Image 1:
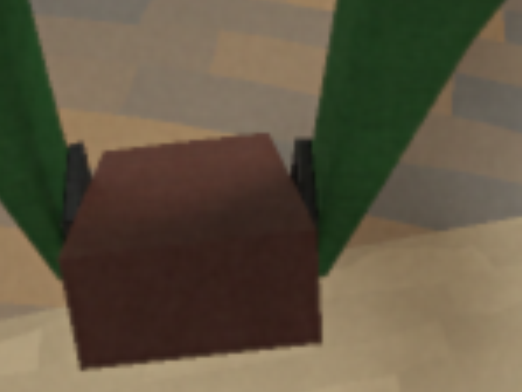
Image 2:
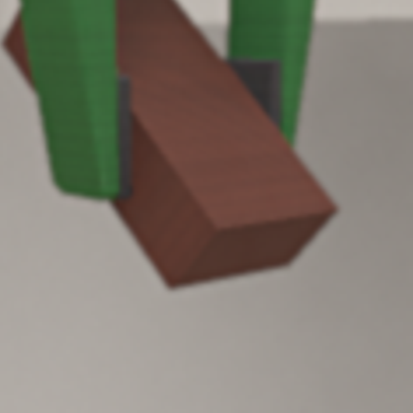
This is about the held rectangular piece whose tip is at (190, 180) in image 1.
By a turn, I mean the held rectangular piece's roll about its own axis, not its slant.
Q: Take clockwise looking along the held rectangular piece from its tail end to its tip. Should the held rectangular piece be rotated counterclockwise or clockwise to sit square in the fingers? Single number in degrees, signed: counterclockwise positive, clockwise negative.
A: -5
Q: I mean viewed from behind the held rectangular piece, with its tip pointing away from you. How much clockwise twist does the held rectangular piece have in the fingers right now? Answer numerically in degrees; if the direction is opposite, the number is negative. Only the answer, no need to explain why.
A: -5
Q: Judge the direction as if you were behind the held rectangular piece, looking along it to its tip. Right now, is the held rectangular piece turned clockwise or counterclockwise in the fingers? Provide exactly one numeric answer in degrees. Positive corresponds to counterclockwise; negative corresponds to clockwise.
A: 5
